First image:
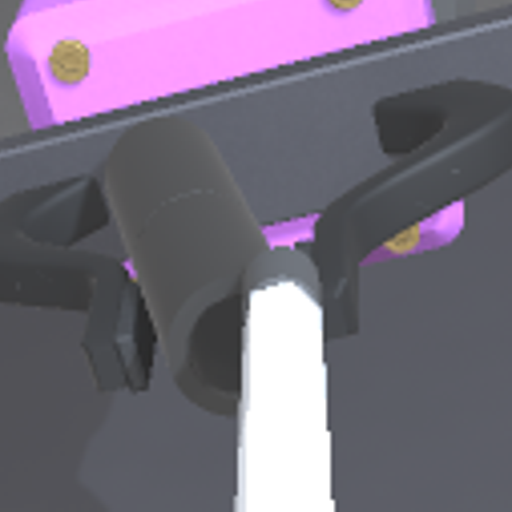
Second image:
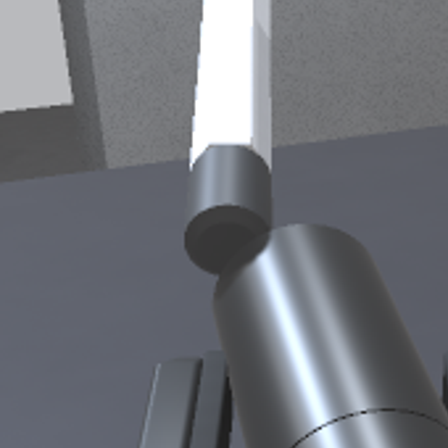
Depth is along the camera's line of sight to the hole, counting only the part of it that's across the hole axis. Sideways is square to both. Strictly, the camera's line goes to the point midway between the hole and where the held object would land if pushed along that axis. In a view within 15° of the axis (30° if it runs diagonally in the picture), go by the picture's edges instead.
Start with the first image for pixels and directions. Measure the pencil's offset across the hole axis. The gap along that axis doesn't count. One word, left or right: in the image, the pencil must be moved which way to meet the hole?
left

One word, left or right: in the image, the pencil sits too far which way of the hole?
right

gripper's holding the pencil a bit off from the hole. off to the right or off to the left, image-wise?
to the right

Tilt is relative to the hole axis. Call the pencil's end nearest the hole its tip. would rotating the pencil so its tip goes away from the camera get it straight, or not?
no

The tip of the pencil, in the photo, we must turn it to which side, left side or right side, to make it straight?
left

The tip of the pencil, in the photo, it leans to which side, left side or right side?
right

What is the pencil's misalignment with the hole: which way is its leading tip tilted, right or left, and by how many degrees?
Right, 9 degrees

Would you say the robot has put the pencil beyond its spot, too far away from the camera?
No

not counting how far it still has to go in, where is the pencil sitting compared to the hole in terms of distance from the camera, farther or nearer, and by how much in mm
nearer, 4 mm
